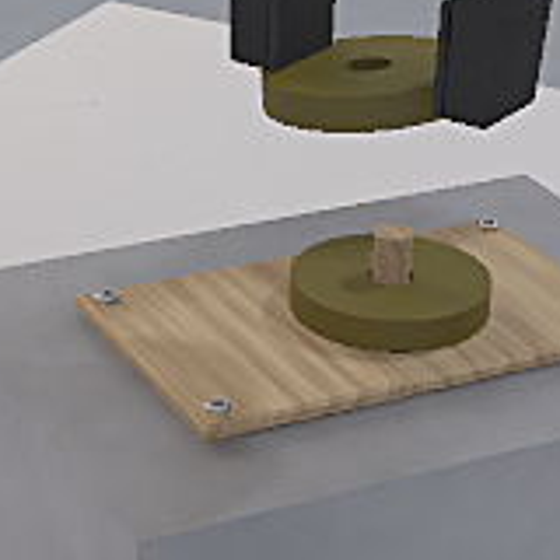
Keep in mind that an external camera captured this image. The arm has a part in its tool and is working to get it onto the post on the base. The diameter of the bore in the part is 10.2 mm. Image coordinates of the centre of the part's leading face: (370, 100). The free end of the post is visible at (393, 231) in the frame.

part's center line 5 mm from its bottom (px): (368, 76)
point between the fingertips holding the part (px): (380, 79)
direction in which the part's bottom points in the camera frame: [0.07, 0.95, 0.31]

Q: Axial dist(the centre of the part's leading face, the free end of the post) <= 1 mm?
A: no
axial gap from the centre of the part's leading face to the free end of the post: 35.4 mm
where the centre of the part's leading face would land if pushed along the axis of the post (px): (360, 256)

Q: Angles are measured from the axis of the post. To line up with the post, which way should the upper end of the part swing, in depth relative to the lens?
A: Toward the lens

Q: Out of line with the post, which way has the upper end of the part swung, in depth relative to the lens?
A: Away from the lens

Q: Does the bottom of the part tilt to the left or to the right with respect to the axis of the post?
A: right

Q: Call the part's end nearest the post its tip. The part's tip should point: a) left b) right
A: a

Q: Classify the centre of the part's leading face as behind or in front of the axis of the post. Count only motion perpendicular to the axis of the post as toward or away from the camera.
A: in front
